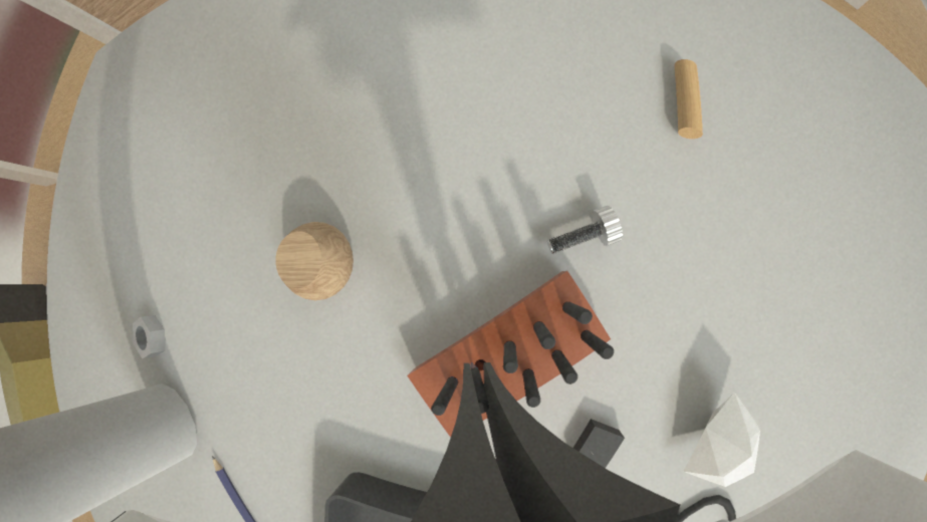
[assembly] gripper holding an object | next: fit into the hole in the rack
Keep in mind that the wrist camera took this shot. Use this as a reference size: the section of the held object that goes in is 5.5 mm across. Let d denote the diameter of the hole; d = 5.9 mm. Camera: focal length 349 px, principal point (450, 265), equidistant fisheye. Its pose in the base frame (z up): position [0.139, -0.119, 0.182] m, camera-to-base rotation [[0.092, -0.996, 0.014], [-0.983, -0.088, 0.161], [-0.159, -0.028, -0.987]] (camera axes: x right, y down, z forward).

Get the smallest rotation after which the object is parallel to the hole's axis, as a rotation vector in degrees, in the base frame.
[-9, 1, 0]
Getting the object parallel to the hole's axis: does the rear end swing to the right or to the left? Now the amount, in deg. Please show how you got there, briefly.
Tip at (471, 363)
50 mm back along its center line: (480, 404)
If it were straight, that would be at (457, 398)
The difference has a component of 23.8 px to the right
At about 2.88 px/mm, that's 23.8 / 2.88 = 8.3 mm
Its rear end leans asin(8.3 / 50) = 10° that way, so its tip points to the left
Final answer: Left, 10°
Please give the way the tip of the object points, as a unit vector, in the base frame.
[0.02, 0.16, -0.99]
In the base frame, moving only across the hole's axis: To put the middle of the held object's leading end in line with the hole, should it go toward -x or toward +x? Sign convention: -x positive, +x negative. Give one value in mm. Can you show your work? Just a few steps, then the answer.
Move to the right ≈ 4.4 mm, along [-0.22, -0.98, 0.00]
Move away from the viewer ≈ -0.7 mm, along [-0.98, 0.22, 0.00]
x: 4.4 × -0.22 + -0.7 × -0.98 = -0.3 mm
Final answer: 0.3
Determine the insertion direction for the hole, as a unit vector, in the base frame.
[0.00, 0.00, -1.00]
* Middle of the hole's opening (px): (480, 365)
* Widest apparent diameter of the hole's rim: 12 px
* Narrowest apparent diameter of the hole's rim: 11 px
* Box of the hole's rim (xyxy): [474, 359, 486, 370]
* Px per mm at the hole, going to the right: 2.1
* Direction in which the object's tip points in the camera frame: [0.00, -0.01, 1.00]
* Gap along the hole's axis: 0.2 mm
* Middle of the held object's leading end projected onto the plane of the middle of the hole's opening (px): (471, 363)
